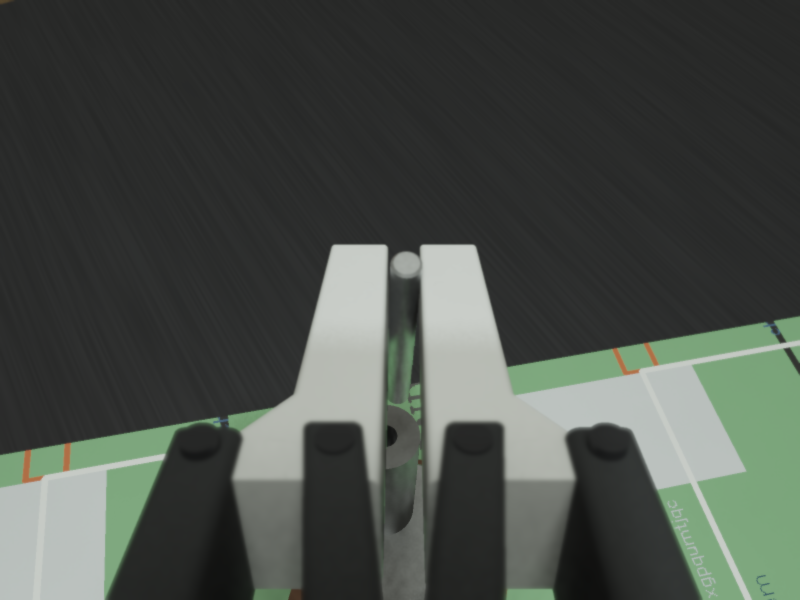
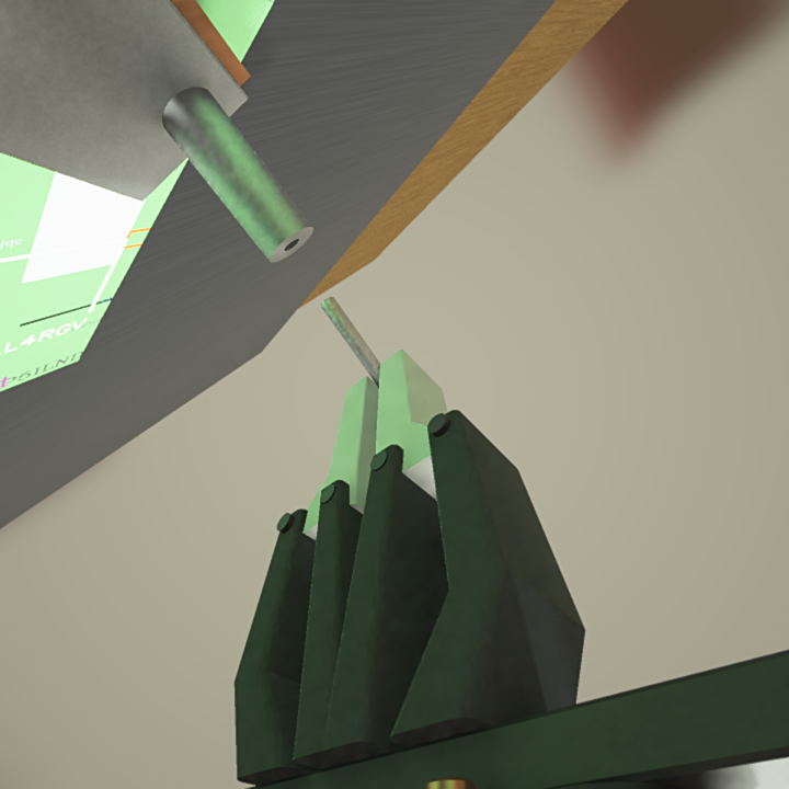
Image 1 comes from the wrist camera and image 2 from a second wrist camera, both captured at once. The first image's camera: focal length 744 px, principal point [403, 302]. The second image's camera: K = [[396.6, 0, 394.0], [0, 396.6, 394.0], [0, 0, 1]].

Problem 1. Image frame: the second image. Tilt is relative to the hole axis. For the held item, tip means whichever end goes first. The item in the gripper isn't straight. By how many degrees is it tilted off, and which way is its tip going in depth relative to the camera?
5.4°, tip away from the camera
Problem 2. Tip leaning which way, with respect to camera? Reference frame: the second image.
Away from the camera.
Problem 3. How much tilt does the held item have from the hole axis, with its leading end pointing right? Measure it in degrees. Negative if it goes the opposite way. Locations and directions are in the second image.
2.7
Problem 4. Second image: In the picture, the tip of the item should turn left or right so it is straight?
left
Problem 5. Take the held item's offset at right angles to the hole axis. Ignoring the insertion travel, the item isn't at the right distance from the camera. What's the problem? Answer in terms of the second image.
It's too far from the camera.
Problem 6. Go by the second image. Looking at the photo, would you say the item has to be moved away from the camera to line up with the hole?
No
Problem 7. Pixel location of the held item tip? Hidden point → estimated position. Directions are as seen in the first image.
[397, 394]
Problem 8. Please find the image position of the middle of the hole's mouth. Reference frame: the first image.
[385, 435]
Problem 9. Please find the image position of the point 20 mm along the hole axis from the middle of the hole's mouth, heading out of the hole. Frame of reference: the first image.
[386, 392]
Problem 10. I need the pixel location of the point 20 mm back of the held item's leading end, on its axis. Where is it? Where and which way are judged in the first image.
[400, 351]
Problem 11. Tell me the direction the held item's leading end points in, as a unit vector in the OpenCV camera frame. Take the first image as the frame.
[-0.04, 0.51, 0.86]
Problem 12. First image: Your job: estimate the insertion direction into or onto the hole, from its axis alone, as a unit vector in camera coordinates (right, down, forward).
[-0.03, 0.59, 0.80]
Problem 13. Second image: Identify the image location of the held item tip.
[326, 300]
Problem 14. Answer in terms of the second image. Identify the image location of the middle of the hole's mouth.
[291, 245]
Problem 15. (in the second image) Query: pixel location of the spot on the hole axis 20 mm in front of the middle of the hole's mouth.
[334, 300]
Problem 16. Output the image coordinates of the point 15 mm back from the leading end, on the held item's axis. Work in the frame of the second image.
[354, 340]
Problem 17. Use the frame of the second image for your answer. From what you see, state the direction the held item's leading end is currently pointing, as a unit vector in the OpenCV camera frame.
[-0.58, -0.81, -0.08]
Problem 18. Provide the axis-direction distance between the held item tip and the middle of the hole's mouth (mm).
18.5
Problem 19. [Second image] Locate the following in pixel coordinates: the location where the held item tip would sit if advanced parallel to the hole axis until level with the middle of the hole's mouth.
[287, 250]
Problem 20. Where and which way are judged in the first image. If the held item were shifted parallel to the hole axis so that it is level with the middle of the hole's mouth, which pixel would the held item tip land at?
[395, 433]
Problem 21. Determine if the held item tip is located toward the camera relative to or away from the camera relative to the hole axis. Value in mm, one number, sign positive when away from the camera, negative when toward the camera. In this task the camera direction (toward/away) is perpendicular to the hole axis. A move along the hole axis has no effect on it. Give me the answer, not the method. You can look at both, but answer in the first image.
0.6
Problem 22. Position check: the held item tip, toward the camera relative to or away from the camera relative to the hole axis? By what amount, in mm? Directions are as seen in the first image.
0.6 mm away
